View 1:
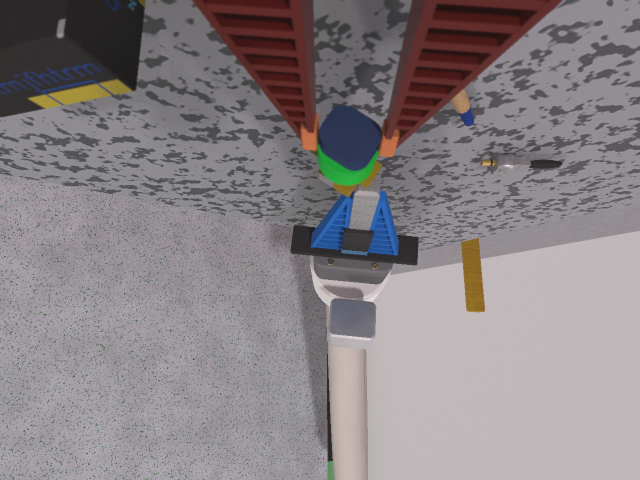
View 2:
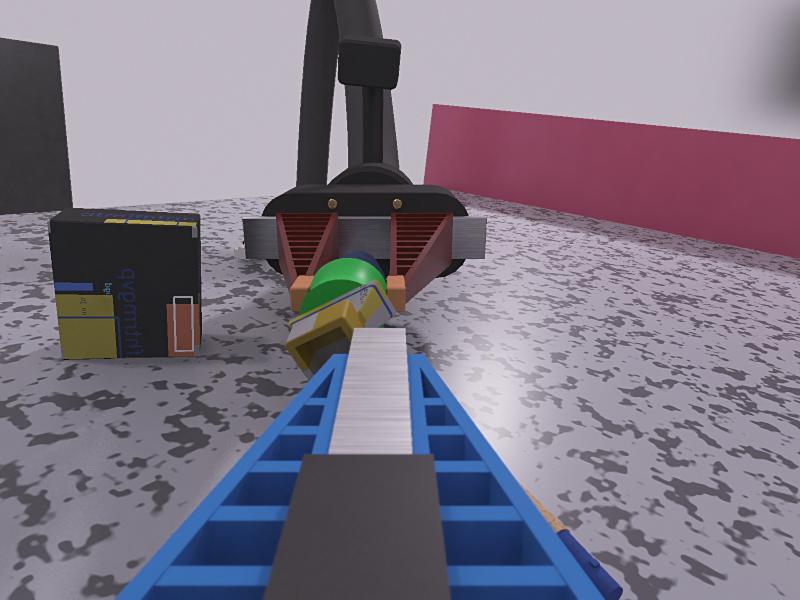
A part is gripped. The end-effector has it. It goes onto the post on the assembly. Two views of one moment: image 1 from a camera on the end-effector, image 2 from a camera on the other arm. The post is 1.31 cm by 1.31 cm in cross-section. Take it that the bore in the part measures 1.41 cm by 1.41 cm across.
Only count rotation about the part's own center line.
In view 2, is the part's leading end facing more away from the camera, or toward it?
Toward

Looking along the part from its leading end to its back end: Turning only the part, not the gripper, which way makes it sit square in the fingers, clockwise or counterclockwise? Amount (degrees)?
Clockwise, 28 degrees

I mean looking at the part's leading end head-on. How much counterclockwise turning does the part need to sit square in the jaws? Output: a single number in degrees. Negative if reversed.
-28
